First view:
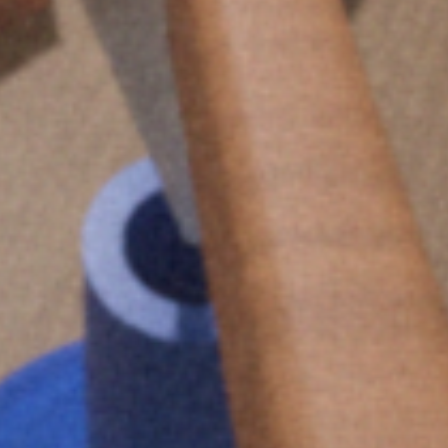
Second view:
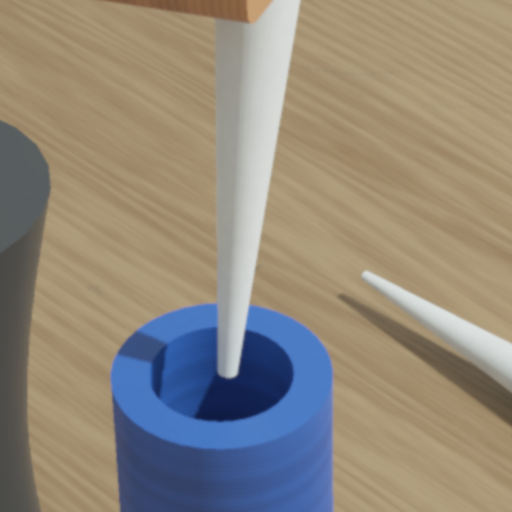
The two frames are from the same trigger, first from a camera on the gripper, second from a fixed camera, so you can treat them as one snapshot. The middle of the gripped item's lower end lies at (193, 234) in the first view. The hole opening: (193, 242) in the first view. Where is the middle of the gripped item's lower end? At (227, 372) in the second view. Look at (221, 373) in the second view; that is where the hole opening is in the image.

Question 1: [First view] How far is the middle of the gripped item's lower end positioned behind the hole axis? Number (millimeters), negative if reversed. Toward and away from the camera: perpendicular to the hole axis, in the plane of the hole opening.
1
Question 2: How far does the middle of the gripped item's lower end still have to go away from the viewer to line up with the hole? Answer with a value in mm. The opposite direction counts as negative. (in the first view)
-1
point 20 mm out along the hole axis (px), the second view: (214, 181)
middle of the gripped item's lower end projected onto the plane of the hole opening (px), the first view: (193, 236)
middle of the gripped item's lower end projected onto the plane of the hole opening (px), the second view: (227, 375)
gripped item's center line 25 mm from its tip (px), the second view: (249, 100)
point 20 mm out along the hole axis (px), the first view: (200, 89)
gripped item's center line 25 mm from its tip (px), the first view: (136, 41)
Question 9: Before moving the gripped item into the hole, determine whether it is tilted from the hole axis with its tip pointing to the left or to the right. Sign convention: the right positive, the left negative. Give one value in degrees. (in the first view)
11.5
